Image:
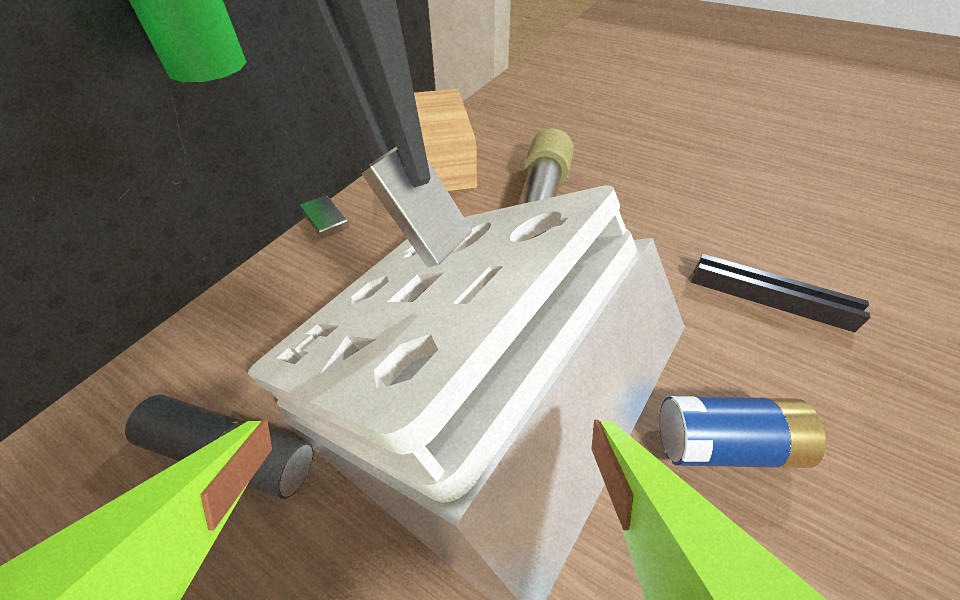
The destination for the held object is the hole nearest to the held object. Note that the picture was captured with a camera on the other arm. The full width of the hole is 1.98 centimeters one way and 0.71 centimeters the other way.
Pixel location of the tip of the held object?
(451, 249)

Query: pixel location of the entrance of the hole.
(478, 284)

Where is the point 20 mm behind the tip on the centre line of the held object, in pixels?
(414, 194)

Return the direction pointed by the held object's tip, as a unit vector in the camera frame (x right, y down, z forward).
[0.52, 0.78, 0.35]

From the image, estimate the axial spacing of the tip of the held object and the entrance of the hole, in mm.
13

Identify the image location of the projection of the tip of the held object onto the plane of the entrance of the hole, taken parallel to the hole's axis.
(471, 284)

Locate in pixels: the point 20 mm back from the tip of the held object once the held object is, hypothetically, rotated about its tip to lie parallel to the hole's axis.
(417, 192)

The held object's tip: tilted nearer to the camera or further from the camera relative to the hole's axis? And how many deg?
3° nearer

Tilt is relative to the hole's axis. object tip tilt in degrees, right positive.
3

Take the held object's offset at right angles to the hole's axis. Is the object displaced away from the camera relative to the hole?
Yes

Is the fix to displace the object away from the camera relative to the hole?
No

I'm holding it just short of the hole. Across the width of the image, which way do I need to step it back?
To the right.
